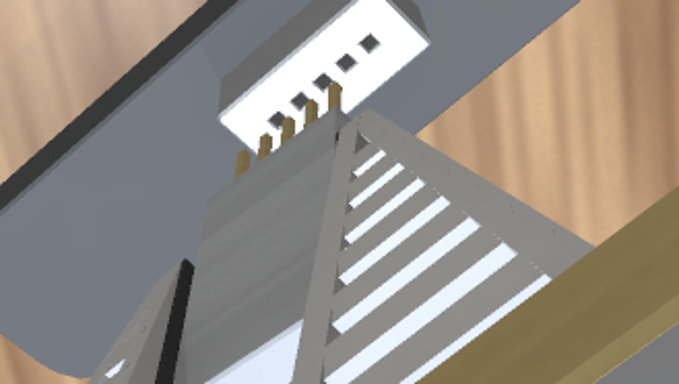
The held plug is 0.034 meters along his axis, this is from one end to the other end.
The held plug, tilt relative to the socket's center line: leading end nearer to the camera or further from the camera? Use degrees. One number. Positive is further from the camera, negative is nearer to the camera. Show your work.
If it were straight, the held plug would be seen about 32° from end-on
It's seen about 37° from end-on
Its rear end leans 37 - 32 = 5° further from the camera, so its leading end points nearer to the camera
So: -5

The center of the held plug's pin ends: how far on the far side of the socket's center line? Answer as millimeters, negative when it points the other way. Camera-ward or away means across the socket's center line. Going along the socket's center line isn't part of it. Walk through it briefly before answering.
Leading end at (289, 120), socket at (323, 82)
Gap along the axis ≈ 1.9 mm
Pushed straight in, it lands at (288, 111)
Its miss has a component of 25.6 px further from the camera
Scale that way ≈ 7.77 px/mm
Offset = 25.6 / 7.77 = 3.3 mm
So: +3.3
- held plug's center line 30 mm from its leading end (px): (269, 338)
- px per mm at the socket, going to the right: 8.9
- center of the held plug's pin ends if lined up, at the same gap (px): (324, 91)
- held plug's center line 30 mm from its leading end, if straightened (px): (299, 314)
